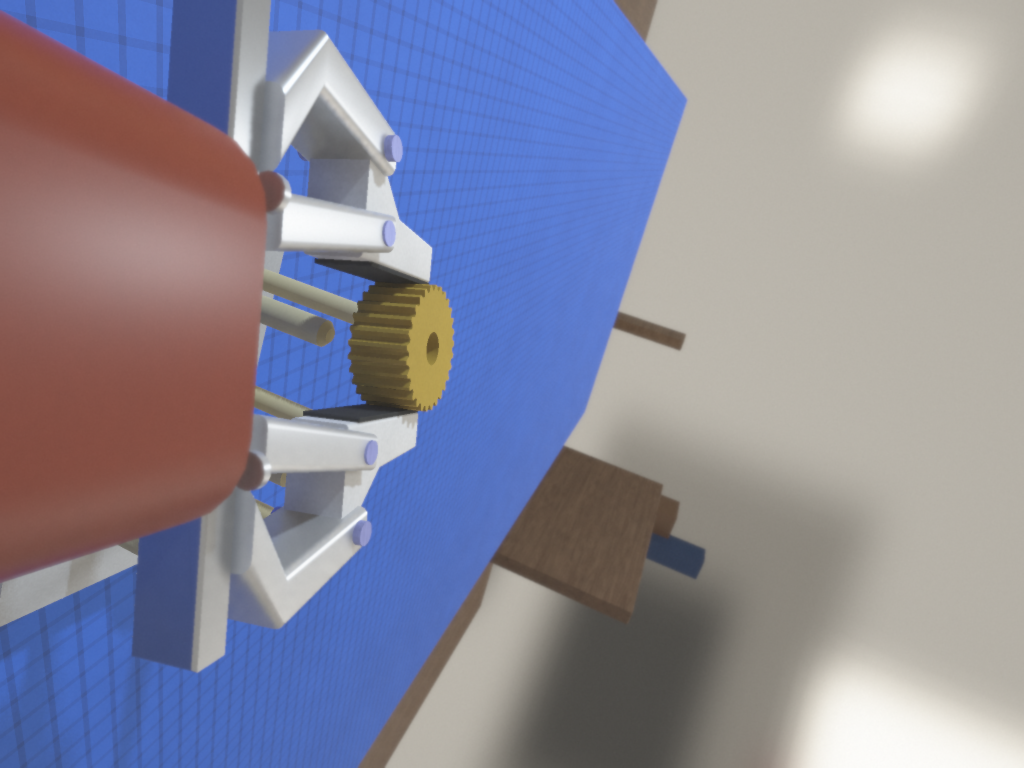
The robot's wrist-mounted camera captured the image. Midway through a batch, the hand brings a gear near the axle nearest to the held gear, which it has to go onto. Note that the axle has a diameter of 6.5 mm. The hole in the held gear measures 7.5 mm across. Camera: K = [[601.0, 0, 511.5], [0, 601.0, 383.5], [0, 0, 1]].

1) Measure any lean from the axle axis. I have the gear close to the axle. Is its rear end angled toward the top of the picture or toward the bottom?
Top
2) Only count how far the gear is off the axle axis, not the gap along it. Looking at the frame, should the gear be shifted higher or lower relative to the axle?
Lower
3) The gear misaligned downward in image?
No
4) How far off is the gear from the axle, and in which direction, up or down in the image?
2.3 mm up
